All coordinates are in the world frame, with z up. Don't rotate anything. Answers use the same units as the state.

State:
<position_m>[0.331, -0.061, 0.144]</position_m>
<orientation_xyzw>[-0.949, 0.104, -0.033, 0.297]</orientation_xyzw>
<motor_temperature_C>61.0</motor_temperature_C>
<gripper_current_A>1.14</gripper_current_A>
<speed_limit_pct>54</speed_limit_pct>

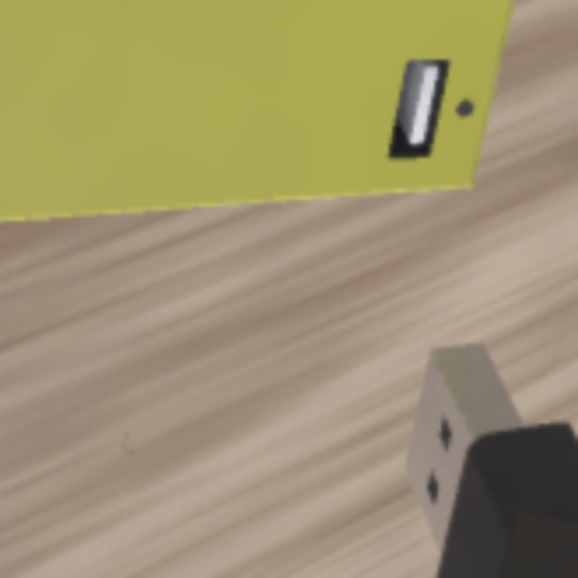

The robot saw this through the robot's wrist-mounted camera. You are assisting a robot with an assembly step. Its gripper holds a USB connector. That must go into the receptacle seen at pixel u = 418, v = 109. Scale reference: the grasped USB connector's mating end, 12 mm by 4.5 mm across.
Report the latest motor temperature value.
61.0 C
